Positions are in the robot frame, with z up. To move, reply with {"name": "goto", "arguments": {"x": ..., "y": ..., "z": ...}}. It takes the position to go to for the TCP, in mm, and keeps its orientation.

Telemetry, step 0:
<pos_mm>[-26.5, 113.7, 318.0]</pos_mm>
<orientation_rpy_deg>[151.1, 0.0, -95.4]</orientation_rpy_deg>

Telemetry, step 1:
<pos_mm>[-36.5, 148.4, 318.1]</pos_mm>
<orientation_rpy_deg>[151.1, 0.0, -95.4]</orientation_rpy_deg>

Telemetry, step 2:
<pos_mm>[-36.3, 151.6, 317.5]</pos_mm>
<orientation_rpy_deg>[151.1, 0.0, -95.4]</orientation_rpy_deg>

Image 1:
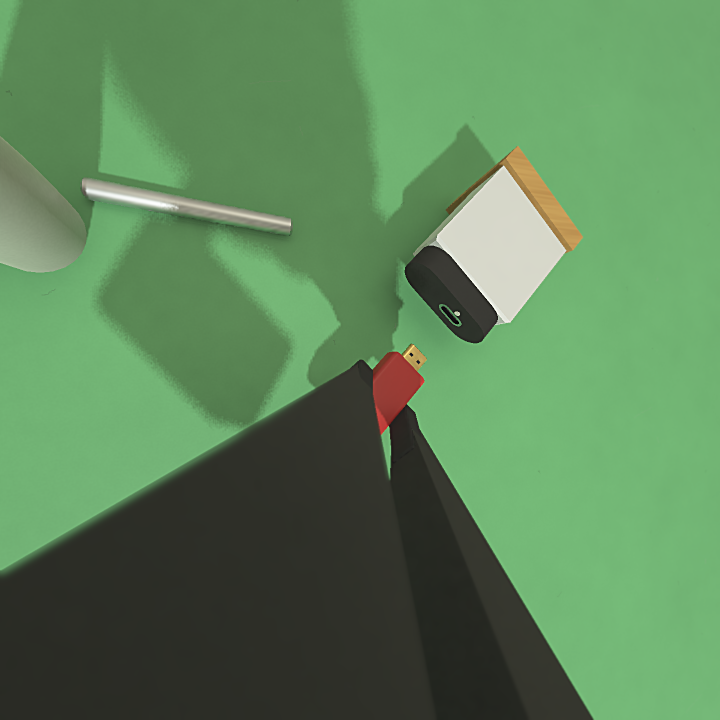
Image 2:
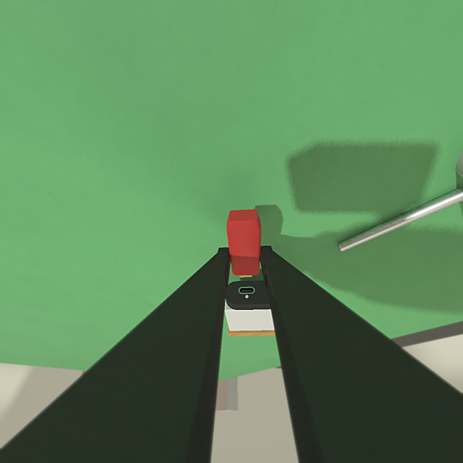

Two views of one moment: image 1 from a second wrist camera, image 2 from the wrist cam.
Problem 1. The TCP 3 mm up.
{"name": "goto", "arguments": {"x": -36.3, "y": 151.6, "z": 320.5}}
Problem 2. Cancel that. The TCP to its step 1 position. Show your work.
Now at [-36.3, 151.6, 317.5]
Move by [-0.2, -3.2, 0.6]
x: -36.3 - 0.2 = -36.5
y: 151.6 - 3.2 = 148.4
z: 317.5 + 0.6 = 318.1
=> {"name": "goto", "arguments": {"x": -36.5, "y": 148.4, "z": 318.1}}
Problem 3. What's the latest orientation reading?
[151.1, 0.0, -95.4]
